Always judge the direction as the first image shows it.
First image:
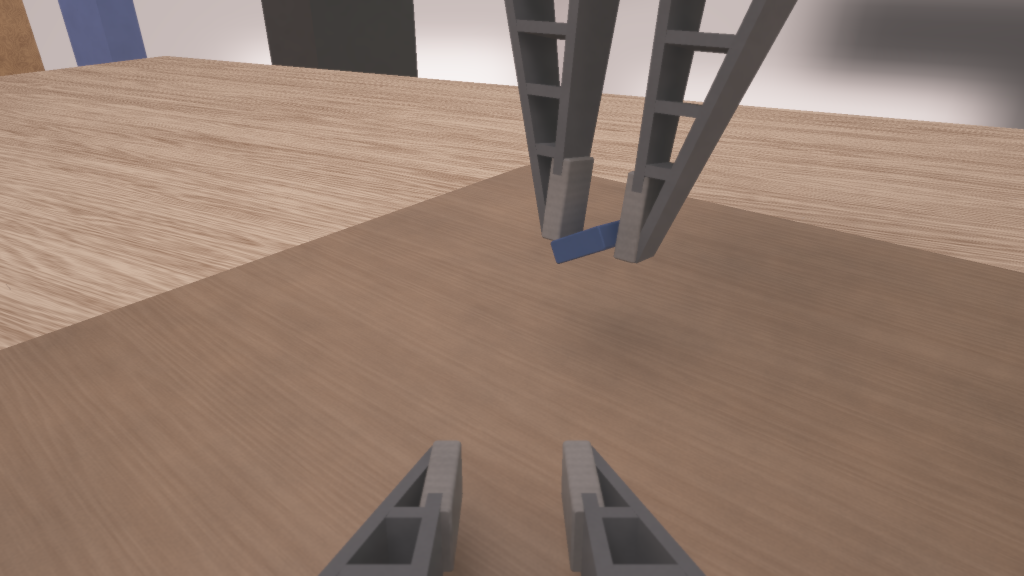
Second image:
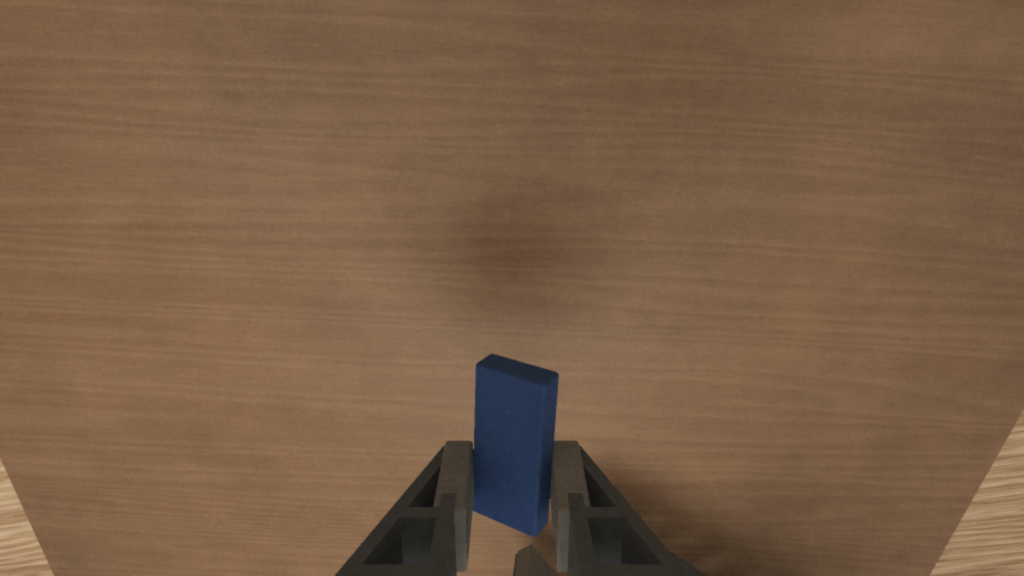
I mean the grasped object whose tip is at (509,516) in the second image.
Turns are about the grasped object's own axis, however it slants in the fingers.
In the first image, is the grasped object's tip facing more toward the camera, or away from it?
Toward

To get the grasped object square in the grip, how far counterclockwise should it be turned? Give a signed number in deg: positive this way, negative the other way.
-30

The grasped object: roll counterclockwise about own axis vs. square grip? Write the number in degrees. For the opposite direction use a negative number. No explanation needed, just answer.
+30
